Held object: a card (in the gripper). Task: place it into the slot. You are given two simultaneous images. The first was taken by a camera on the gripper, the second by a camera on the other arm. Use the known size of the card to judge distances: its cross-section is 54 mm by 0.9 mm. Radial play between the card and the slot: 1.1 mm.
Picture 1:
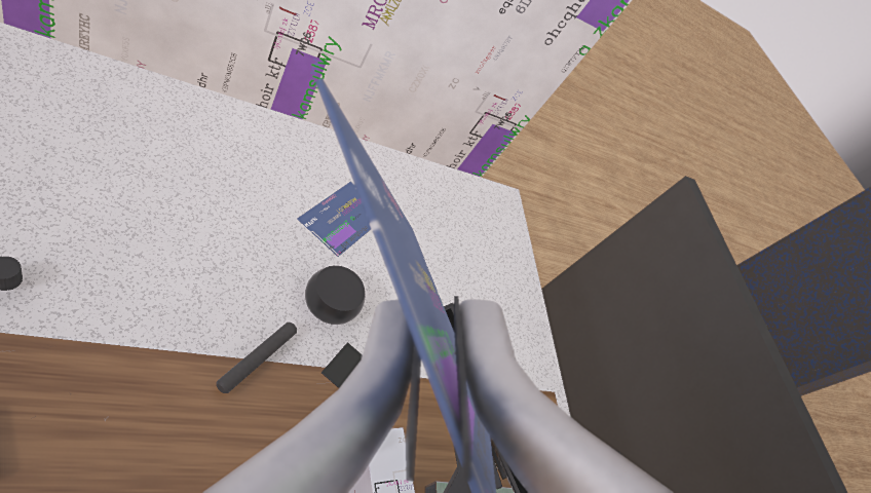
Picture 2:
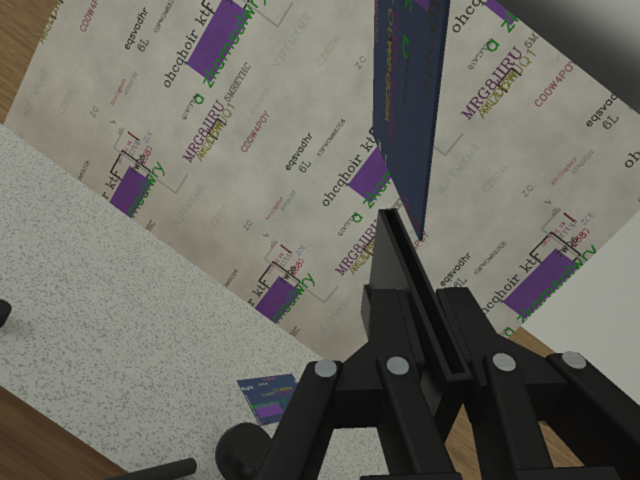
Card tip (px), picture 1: [447, 320]
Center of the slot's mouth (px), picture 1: [485, 400]
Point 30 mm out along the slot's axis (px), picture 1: [497, 415]
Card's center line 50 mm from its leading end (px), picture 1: [430, 310]
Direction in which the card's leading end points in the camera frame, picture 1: [0.08, 0.17, 0.98]
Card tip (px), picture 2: [393, 179]
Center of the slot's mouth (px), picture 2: [417, 276]
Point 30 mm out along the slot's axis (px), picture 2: [439, 179]
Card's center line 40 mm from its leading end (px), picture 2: [401, 26]
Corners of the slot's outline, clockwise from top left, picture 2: [383, 210], [393, 210], [465, 372], [451, 374]
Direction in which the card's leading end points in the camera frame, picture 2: [0.06, 0.77, 0.64]
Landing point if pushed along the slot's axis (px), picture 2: [387, 217]
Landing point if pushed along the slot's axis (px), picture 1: [446, 322]
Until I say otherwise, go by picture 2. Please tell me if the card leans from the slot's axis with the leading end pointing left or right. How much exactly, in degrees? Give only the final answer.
Right, 4°
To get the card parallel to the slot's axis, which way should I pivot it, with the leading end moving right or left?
Left
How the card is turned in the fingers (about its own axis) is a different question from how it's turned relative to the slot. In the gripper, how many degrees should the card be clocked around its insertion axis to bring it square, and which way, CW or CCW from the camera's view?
22° CW
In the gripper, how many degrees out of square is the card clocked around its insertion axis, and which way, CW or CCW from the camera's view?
22° CCW
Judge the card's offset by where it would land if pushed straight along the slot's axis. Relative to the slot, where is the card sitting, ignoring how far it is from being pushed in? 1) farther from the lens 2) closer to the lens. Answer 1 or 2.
1
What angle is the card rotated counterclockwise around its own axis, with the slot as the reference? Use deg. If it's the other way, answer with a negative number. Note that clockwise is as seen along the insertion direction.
-2
